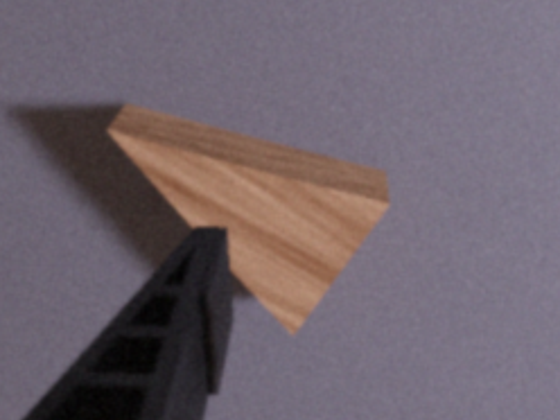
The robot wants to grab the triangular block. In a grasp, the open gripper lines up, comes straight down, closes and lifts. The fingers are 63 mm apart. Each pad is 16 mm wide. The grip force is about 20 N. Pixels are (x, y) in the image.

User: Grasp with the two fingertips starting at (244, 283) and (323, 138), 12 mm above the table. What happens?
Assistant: It's held firmly, and lifts cleanly.
